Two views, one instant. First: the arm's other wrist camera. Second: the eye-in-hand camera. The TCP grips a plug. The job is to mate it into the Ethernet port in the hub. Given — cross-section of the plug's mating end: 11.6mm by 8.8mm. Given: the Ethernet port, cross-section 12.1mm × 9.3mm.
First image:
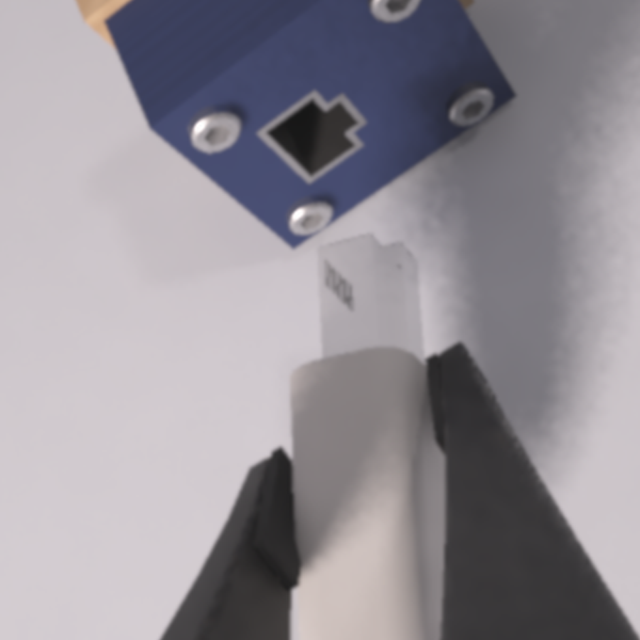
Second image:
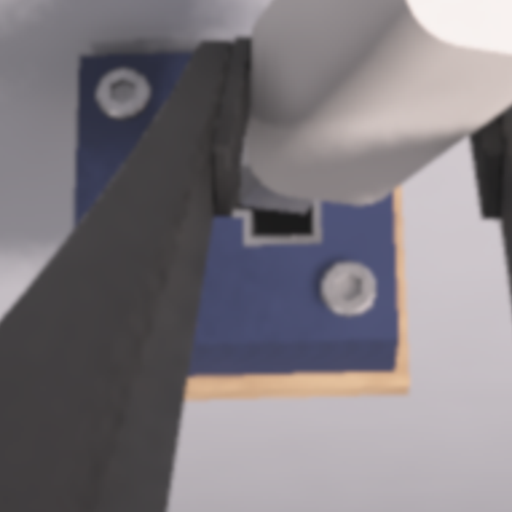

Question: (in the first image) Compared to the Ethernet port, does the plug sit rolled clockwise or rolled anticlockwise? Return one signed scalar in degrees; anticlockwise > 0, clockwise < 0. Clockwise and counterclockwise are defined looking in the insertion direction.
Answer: -2.3
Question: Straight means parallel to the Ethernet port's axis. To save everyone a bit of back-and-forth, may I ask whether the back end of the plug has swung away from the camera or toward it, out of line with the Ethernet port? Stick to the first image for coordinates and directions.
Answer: Away
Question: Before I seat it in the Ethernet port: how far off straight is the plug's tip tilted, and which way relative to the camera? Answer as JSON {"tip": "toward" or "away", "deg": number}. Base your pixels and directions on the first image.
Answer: {"tip": "toward", "deg": 2.2}
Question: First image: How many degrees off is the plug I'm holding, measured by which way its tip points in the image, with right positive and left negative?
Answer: 20.2°
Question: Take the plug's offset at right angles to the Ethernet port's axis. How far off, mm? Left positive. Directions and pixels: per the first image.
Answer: 0.9 mm
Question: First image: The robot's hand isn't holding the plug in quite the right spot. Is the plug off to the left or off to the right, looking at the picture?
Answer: It's off to the left.
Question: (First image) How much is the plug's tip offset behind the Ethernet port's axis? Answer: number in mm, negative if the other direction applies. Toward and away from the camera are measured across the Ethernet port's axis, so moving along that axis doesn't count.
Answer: -3.9
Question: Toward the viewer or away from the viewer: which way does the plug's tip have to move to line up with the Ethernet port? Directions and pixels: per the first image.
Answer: away
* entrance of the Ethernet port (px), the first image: (311, 138)
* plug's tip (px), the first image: (364, 261)
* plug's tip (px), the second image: (273, 153)
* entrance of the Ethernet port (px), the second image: (281, 186)
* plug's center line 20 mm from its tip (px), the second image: (341, 86)
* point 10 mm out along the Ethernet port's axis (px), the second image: (277, 156)
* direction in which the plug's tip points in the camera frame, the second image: [-0.33, 0.29, 0.90]
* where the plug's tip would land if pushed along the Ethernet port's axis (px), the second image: (282, 219)
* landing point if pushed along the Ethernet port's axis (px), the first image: (296, 123)
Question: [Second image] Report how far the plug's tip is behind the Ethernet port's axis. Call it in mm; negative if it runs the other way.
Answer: -4.0
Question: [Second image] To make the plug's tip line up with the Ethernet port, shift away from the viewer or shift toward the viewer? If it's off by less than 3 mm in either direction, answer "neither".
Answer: away
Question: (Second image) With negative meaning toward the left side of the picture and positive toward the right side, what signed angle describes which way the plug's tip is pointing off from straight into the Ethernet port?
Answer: -19.8°
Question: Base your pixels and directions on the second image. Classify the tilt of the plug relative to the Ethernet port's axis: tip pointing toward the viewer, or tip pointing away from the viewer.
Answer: away
